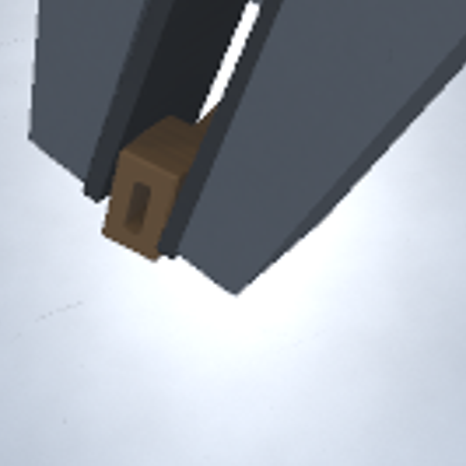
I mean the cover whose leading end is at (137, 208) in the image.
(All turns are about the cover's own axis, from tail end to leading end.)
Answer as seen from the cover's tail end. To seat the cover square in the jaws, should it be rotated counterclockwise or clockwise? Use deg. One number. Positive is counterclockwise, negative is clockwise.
8
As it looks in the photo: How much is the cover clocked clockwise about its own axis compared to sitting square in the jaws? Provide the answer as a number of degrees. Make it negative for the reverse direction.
-8
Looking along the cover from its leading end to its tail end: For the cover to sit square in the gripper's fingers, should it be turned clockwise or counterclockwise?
Clockwise
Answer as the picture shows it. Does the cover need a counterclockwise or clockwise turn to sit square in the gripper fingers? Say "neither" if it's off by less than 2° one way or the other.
Clockwise
